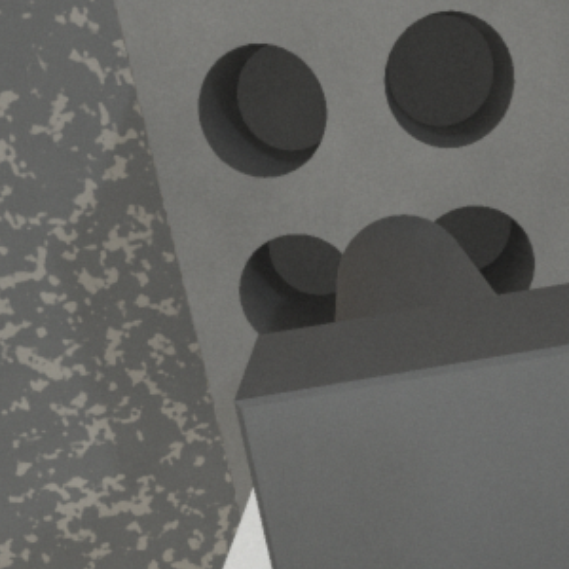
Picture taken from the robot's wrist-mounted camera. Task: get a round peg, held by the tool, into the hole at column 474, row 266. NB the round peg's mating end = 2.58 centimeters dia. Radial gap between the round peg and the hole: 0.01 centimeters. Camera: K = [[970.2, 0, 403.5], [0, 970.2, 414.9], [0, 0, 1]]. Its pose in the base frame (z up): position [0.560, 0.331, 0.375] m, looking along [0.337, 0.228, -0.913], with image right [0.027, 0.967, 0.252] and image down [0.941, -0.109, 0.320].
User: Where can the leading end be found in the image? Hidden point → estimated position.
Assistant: (402, 280)
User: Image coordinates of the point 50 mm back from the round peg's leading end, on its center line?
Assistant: (421, 342)
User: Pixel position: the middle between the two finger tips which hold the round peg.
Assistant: (437, 383)
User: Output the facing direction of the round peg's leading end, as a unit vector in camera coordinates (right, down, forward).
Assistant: [-0.06, -0.31, 0.95]
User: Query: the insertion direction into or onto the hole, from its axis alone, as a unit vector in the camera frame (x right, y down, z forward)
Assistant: [0.00, -0.37, 0.93]
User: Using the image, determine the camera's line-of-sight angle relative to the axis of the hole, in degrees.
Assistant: 13.6°
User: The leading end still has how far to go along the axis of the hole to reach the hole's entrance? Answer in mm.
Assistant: Hard to tell when looking along the axis: about 12 to 34 mm. A look from the side would help.
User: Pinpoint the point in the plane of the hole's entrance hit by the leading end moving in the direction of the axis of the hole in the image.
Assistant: (402, 259)
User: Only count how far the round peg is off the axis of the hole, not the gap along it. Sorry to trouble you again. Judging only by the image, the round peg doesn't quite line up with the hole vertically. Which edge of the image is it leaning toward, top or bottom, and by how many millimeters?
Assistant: Top, 1.6 mm
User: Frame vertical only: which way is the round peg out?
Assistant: Toward the top
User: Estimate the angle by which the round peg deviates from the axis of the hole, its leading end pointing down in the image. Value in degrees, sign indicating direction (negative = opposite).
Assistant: 3.4
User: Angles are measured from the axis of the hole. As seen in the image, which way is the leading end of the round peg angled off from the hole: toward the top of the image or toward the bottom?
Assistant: bottom
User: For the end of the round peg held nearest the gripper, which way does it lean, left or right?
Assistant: right
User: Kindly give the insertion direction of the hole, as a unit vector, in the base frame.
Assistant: [-0.03, 0.25, -0.97]
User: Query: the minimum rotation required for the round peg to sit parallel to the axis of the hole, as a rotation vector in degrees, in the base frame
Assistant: [3, 3, 1]
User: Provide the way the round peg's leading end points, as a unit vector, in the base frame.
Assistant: [0.02, 0.20, -0.98]
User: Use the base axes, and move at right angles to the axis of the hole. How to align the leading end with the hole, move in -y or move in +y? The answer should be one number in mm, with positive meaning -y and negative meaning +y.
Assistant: -14.7
